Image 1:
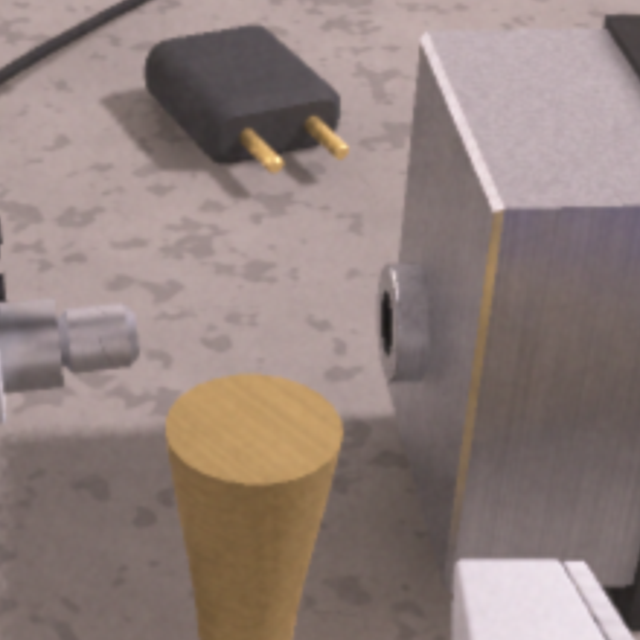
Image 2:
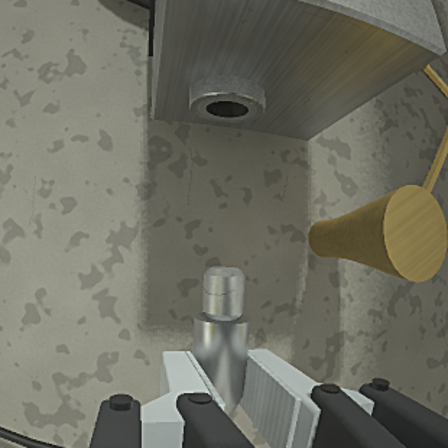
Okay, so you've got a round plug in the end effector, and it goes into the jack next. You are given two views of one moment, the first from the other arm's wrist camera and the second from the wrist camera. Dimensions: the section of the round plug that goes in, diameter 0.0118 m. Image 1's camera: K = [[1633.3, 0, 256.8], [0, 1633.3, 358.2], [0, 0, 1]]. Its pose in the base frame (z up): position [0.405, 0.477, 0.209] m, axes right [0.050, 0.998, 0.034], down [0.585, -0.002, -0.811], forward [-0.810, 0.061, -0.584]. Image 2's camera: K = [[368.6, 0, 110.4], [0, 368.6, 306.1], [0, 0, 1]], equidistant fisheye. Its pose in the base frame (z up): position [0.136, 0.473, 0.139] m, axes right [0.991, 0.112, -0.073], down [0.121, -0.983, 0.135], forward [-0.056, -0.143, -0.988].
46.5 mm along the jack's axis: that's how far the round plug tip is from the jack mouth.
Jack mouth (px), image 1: [387, 323]
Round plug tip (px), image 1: [136, 334]
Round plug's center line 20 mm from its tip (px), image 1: [26, 346]
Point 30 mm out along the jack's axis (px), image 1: [226, 328]
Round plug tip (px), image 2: [224, 268]
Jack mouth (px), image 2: [227, 109]
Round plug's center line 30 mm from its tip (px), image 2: [218, 370]
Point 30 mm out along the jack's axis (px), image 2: [225, 208]
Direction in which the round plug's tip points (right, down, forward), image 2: [0.00, -0.98, -0.19]
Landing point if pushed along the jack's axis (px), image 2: [230, 110]
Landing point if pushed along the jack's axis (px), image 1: [387, 326]
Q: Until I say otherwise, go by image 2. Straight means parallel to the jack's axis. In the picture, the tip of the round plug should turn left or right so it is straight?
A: right
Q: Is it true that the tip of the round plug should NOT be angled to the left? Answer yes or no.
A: yes
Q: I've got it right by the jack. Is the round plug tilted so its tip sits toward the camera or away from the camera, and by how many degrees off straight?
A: Tip toward the camera, 4°
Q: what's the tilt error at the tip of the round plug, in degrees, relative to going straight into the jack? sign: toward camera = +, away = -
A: +4°
